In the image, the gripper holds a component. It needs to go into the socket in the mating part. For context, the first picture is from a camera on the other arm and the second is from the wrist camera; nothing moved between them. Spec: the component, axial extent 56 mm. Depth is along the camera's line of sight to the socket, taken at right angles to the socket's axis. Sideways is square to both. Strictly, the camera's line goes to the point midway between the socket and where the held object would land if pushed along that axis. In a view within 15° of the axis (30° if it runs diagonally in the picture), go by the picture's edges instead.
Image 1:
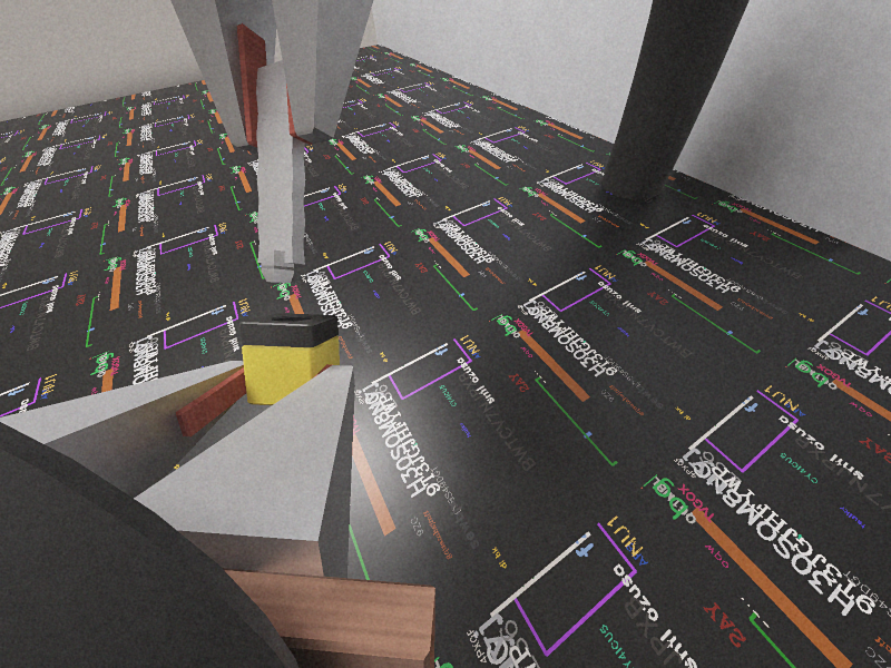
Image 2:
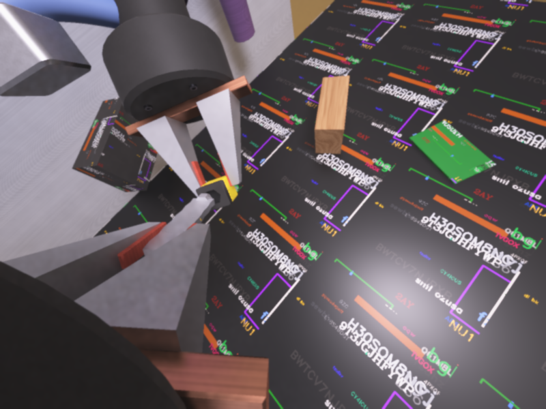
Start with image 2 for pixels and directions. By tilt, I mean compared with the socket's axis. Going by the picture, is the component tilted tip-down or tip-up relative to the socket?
tip-up
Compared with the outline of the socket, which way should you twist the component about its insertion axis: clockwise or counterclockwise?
Twist it counterclockwise.
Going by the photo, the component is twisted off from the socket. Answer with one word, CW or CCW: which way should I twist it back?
CCW
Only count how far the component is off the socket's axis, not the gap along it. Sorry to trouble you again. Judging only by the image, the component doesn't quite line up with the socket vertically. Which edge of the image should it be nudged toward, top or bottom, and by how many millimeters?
Bottom, 3.0 mm
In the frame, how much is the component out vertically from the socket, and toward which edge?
3.0 mm, toward the top edge
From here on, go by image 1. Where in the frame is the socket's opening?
[292, 318]
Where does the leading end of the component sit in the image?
[281, 282]
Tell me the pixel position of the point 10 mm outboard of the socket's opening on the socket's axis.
[290, 284]
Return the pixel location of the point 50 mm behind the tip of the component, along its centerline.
[280, 91]
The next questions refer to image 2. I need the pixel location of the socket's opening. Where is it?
[212, 197]
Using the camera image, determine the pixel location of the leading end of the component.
[207, 197]
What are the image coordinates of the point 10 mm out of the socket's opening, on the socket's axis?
[207, 201]
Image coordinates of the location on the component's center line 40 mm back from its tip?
[177, 231]
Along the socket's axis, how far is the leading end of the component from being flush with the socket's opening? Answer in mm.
10.4 mm
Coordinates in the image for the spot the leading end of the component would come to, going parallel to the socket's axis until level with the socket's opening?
[212, 193]
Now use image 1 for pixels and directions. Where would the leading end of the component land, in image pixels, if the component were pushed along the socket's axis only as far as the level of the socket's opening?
[284, 319]
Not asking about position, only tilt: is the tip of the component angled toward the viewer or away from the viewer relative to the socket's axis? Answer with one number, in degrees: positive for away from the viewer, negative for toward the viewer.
-4
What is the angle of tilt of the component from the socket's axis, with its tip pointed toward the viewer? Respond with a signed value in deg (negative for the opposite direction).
4
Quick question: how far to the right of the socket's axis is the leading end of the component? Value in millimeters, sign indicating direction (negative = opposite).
-2.3
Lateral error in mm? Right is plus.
-2.3 mm
